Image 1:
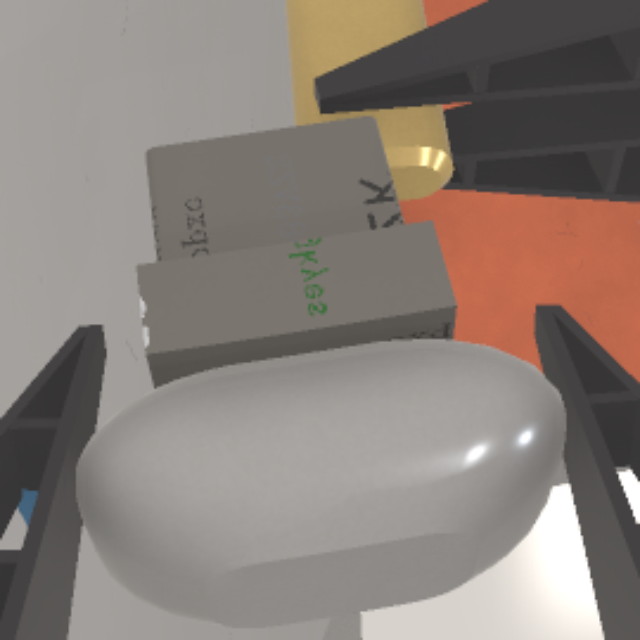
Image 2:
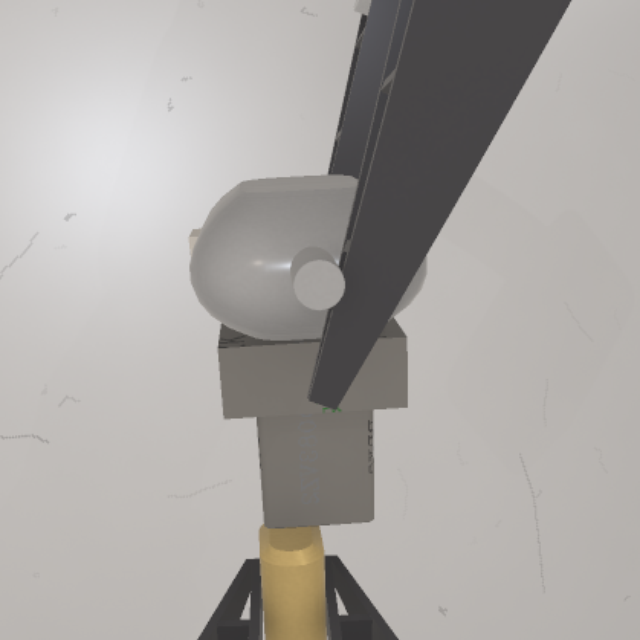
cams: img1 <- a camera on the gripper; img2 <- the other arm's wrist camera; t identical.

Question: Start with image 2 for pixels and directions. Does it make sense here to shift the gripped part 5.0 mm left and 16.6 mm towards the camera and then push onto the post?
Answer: Not yet. Tilt the gripped part's rear end 6 deg away from the camera, pivoting on its leading end. Then make that move, and push it straight on.

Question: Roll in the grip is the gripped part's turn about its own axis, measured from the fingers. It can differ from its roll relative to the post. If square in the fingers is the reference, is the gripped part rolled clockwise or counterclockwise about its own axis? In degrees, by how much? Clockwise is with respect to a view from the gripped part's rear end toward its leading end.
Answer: 0 deg
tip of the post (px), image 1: (378, 185)
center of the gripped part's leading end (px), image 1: (264, 178)
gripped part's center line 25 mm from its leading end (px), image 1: (292, 324)
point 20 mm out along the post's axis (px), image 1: (392, 297)
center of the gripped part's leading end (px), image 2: (313, 489)
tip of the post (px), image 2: (290, 530)
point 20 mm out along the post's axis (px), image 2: (285, 427)
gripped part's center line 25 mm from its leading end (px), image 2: (308, 372)
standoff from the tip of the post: 1.8 mm
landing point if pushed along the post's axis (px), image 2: (314, 497)
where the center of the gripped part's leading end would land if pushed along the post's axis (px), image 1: (264, 168)

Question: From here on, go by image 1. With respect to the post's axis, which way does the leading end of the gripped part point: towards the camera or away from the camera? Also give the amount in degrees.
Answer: 1 deg towards
